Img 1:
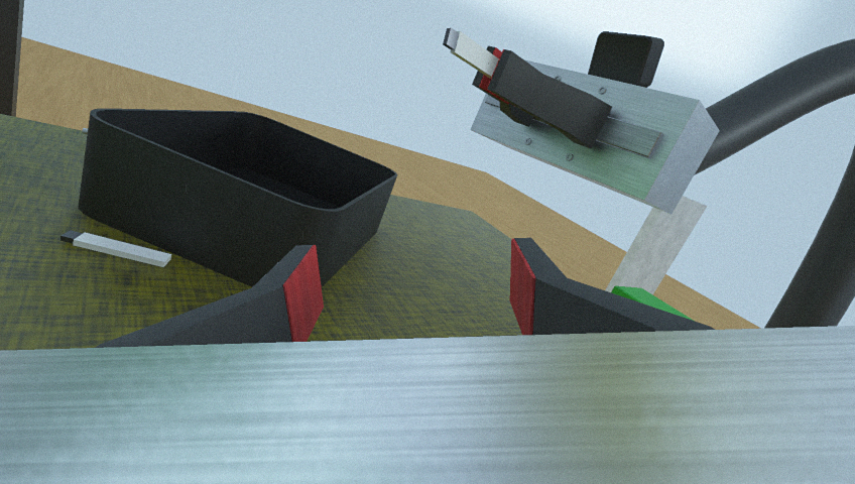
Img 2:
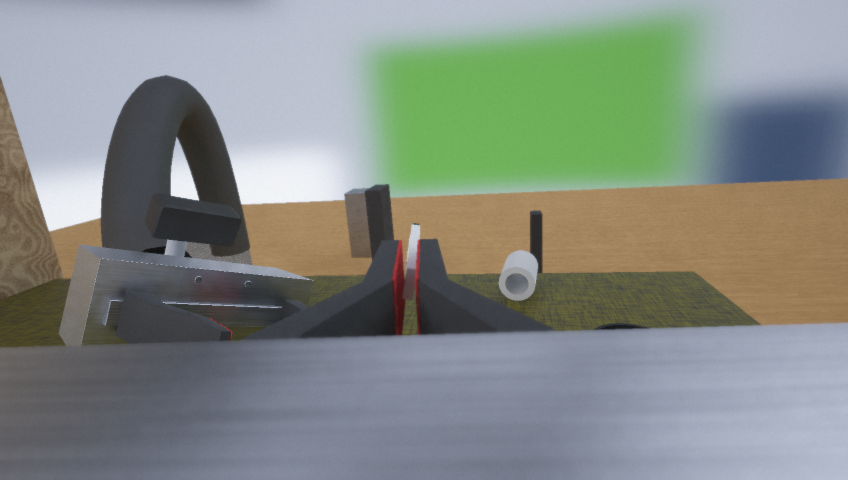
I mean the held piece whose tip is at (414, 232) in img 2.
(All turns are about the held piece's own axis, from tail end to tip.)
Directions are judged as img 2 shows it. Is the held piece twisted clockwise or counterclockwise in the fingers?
Clockwise
